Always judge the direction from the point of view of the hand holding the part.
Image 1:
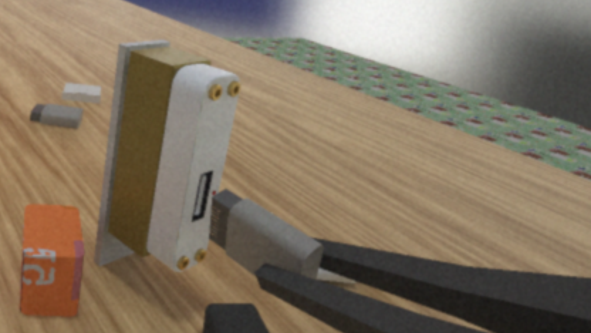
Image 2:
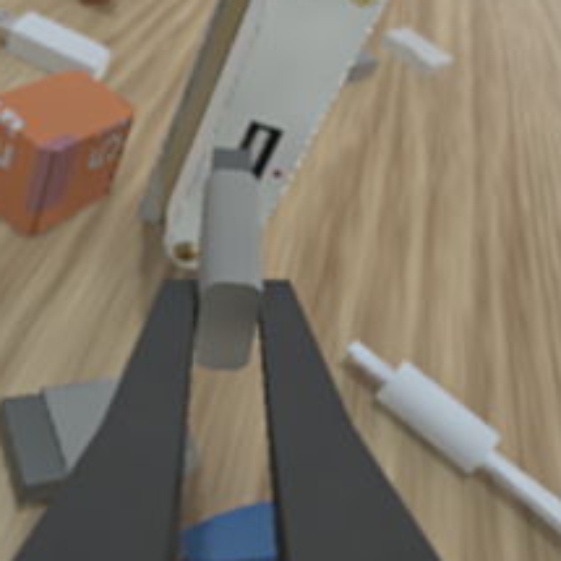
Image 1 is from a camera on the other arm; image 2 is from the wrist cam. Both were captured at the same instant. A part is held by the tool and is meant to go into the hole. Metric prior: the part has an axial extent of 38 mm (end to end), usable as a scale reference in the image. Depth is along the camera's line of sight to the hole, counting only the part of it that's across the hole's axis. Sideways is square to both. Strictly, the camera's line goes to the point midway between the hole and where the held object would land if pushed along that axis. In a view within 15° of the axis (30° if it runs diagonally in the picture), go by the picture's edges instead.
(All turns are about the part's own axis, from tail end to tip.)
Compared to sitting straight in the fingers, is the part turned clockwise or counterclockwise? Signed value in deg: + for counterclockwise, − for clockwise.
-6
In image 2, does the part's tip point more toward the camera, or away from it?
Away
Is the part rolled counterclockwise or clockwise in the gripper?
Clockwise
